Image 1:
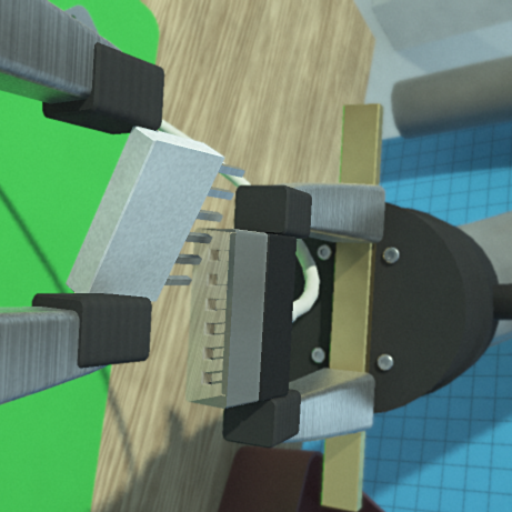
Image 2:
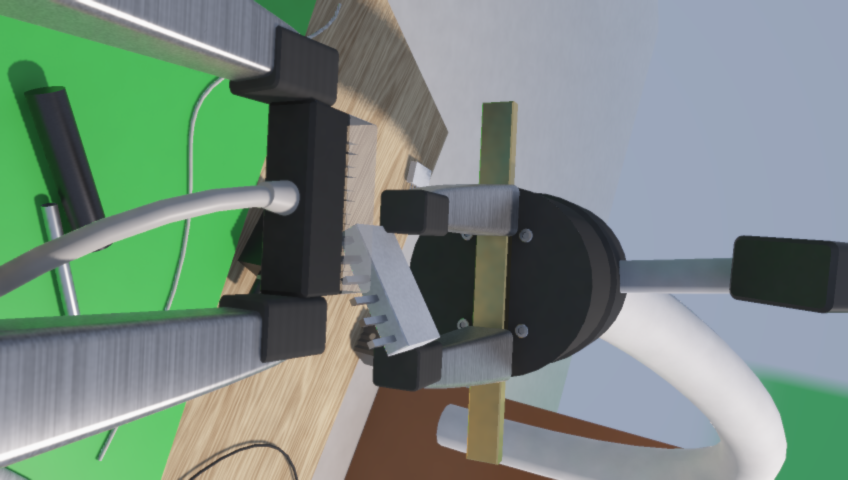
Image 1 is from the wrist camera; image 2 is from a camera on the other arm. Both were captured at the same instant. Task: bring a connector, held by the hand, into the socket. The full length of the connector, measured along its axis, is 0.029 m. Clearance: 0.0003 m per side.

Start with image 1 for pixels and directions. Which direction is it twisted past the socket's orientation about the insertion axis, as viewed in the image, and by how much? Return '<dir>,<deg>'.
clockwise,29
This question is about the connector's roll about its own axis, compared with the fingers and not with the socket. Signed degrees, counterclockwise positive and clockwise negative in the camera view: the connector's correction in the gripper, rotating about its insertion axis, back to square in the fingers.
29°
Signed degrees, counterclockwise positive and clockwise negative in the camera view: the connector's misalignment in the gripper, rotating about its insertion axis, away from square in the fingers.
-29°
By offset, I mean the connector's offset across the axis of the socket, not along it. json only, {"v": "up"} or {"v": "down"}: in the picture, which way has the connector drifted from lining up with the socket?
{"v": "up"}
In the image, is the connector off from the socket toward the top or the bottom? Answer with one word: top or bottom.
top
